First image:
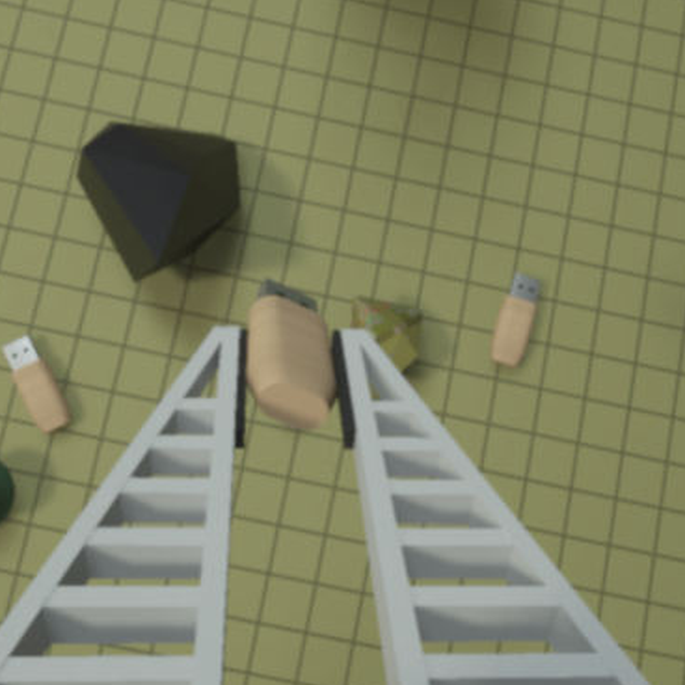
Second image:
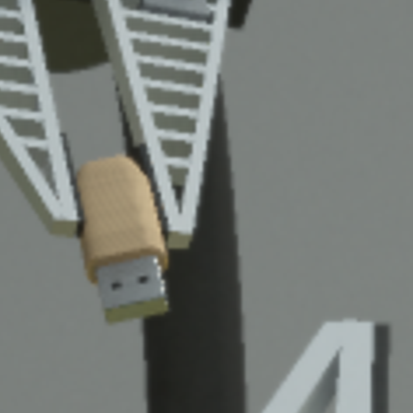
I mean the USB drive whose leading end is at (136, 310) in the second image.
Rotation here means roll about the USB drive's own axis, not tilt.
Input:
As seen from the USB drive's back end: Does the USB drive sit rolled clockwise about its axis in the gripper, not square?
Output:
Yes
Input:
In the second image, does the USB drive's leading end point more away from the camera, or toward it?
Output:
Toward
